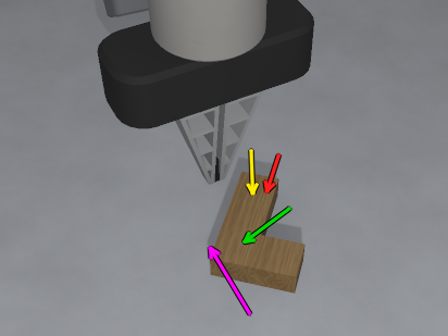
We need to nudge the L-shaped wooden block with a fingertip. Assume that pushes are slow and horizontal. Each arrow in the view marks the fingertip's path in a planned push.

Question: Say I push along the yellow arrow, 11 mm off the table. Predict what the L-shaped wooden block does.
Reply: It slides along with almost no turn.
